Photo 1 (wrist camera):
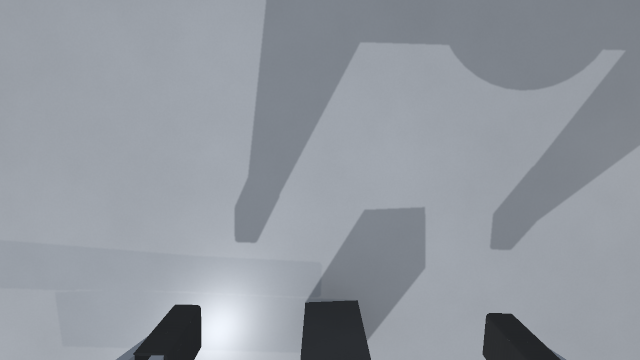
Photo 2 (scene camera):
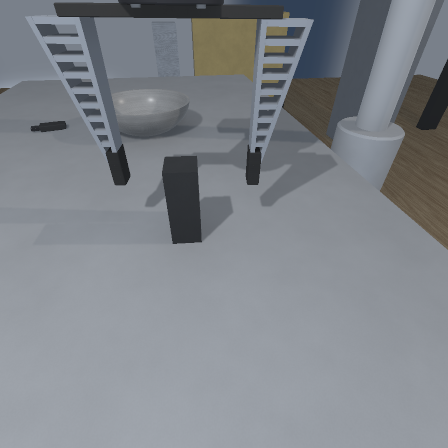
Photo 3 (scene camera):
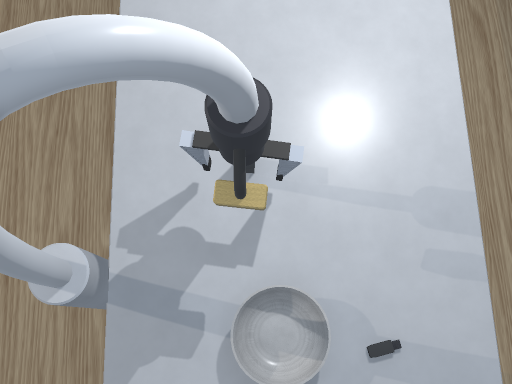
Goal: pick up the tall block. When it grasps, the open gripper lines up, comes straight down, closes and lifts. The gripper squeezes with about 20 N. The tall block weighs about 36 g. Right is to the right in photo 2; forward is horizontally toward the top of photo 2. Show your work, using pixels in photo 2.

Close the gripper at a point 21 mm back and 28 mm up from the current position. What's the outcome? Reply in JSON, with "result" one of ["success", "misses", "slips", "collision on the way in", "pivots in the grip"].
Open fingertips: (112, 161) and (250, 161)
Their height above the table: 68 mm
Way in: clear.
Between the pads: nothing. They close 2 mm short of it.
Answer: {"result": "misses"}
